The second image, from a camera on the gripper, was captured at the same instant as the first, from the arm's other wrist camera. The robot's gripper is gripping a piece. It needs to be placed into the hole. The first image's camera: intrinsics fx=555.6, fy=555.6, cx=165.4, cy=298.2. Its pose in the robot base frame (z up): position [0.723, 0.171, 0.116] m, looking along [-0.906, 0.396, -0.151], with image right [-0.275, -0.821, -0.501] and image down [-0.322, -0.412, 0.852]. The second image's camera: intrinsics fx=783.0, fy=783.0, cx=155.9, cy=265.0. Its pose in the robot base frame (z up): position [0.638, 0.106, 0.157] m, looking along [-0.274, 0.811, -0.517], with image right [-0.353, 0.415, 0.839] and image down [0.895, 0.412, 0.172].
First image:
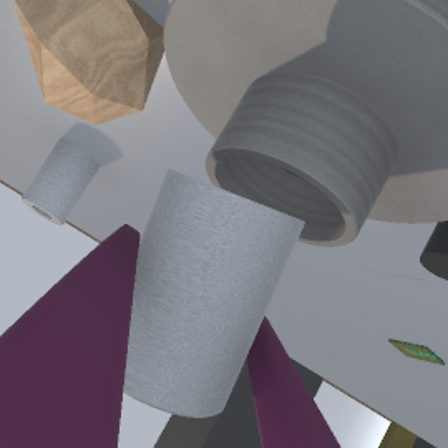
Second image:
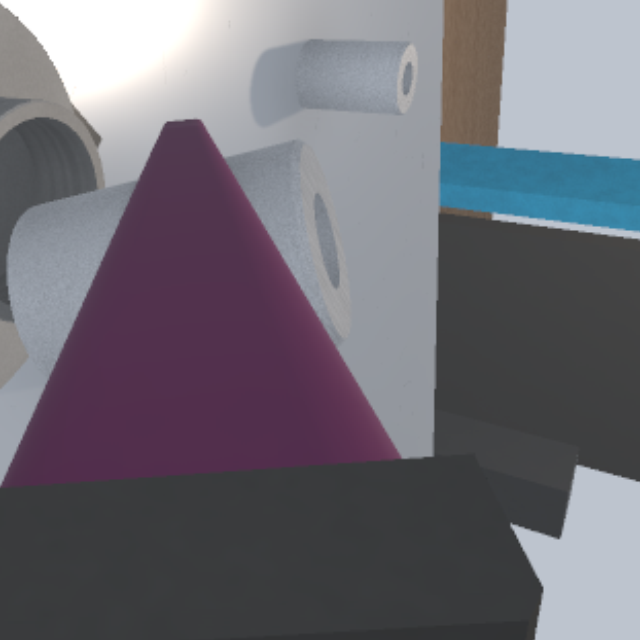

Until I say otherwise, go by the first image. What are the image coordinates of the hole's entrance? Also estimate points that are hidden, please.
x=277, y=201

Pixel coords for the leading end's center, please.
x=236, y=194

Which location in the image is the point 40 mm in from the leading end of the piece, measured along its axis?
x=174, y=347

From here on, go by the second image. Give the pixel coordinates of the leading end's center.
x=59, y=295

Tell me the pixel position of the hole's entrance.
x=40, y=214

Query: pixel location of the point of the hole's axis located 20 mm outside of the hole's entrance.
x=126, y=230

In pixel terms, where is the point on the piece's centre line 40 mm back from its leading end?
x=268, y=252

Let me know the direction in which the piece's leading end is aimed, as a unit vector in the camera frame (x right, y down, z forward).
[-0.91, 0.19, 0.37]

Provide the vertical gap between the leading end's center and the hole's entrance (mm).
7.8 mm

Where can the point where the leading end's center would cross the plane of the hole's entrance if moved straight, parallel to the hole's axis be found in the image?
x=27, y=287

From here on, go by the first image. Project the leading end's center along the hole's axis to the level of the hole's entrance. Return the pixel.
x=252, y=167

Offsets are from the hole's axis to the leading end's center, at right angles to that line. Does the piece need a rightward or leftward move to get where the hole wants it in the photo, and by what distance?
Rightward, 9.5 mm

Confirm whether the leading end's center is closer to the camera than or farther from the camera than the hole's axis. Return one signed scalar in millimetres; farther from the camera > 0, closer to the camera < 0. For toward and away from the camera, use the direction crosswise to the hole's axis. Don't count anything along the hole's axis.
-10.4

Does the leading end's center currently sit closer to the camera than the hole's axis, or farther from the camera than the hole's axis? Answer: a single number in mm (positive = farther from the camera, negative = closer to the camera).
-10.4

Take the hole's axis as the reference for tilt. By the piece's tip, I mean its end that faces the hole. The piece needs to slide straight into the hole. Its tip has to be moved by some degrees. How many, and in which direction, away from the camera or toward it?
22 degrees, away from the camera.

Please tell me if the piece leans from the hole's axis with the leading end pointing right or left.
left
